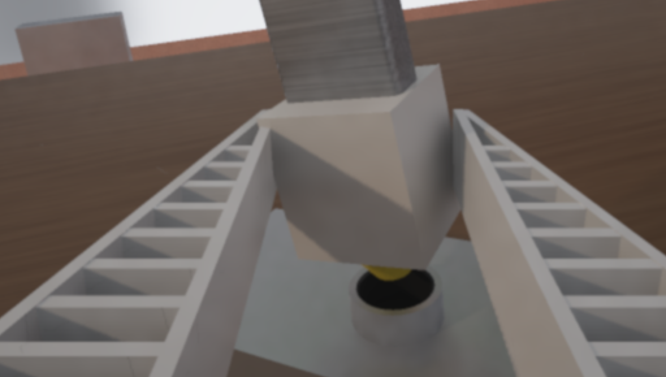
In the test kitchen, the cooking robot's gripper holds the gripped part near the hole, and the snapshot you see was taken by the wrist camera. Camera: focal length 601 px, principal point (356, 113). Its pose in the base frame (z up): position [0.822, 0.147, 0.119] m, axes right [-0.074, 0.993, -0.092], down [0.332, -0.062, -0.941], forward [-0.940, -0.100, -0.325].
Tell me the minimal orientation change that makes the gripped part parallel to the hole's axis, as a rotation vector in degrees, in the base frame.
[-8, 0, 0]

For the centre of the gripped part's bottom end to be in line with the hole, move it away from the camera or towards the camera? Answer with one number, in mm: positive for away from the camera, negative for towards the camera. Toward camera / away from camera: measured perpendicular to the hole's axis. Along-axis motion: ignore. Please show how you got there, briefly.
Tip at (393, 268), hole at (395, 285)
Gap along the axis ≈ 4.5 mm
Pushed straight in, it lands at (395, 284)
Its miss has a component of 0.2 px away from the camera
Scale that way ≈ 2.51 px/mm
Offset = 0.2 / 2.51 = 0.1 mm
Answer: -0.1

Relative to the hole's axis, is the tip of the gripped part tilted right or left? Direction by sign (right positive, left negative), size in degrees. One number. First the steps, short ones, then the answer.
Tip at (393, 268)
50 mm back along its center line: (345, 68)
If it were straight, that would be at (376, 64)
The difference has a component of 31.8 px left
At about 4.75 px/mm, that's 31.8 / 4.75 = 6.7 mm
Its top leans asin(6.7 / 50) = 8° that way, so its tip points right
Answer: 8

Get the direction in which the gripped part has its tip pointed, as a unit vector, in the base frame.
[0.00, 0.13, -0.99]

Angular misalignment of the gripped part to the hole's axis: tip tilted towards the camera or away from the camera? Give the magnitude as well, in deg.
0°

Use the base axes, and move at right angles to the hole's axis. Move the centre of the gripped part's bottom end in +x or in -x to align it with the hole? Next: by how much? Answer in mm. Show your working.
Move right ≈ 0.0 mm, along [-0.06, 1.00, 0.00]
Move away from the camera ≈ -0.1 mm, along [-1.00, -0.06, 0.00]
x: 0.0 × -0.06 + -0.1 × -1.0 = 0.1 mm
Answer: +x, 0.1 mm

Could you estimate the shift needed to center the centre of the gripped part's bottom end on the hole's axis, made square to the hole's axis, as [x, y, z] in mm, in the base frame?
[0.1, 0.1, 0.0]

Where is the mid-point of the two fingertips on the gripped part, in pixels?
(365, 143)

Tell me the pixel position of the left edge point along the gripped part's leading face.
(375, 272)

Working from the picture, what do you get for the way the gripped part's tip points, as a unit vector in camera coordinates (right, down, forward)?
[0.22, 0.92, 0.31]

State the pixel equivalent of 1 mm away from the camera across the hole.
2.5

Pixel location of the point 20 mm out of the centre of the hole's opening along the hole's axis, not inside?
(389, 210)
